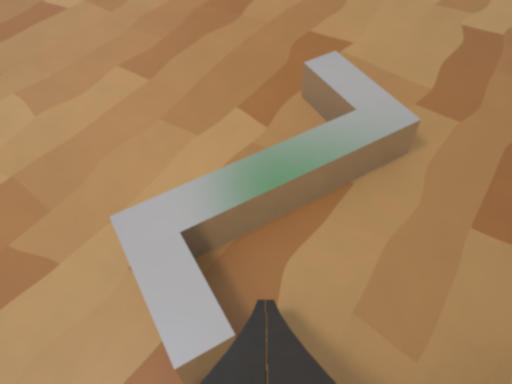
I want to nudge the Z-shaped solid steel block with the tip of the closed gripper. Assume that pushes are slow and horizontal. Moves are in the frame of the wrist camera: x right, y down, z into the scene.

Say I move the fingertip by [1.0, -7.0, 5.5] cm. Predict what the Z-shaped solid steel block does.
It slides along with almost no turn.

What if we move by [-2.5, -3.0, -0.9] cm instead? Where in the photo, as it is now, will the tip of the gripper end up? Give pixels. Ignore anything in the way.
[199, 239]

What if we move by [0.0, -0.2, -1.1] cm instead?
[266, 316]

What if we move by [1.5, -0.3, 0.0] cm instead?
[303, 305]

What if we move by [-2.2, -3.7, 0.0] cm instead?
[212, 220]

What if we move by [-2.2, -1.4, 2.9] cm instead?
[218, 265]
